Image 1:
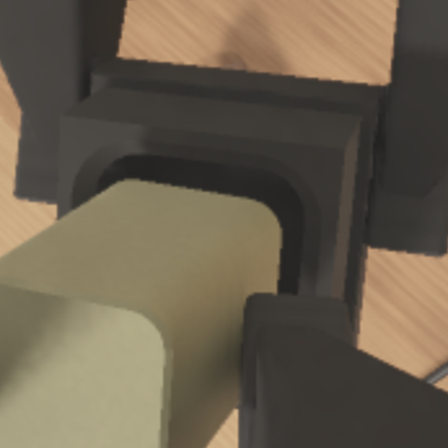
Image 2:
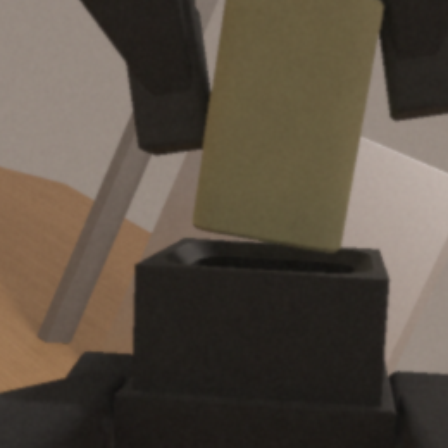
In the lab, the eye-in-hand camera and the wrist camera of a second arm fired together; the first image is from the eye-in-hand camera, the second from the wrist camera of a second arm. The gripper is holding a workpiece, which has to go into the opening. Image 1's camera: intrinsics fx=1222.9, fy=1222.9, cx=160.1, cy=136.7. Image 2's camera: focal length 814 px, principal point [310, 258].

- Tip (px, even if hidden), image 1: [187, 277]
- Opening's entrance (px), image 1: [189, 269]
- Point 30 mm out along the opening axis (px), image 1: [95, 404]
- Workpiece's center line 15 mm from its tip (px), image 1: [126, 334]
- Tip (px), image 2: [270, 234]
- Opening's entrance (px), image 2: [273, 255]
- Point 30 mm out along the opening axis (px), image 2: [284, 8]
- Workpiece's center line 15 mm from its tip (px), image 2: [289, 113]
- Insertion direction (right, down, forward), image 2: [-0.05, 0.99, 0.13]
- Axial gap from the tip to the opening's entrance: 2.7 mm
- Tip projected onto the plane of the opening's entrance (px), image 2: [269, 255]
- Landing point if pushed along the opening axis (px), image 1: [194, 267]
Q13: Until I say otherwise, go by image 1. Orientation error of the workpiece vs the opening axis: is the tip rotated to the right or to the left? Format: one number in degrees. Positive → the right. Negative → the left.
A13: 6.5
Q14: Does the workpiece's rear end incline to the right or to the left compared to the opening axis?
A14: Left
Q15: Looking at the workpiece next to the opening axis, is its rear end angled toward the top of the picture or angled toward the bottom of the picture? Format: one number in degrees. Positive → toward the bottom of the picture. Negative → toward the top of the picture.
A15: -0.4
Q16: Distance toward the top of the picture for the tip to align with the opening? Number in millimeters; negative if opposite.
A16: -0.2
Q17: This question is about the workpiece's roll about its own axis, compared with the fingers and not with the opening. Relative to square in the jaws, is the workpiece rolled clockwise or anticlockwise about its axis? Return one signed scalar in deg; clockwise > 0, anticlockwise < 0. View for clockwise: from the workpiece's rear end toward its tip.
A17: 0.6
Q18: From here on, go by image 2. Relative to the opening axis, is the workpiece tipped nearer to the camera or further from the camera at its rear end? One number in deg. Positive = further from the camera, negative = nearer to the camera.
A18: -0.6
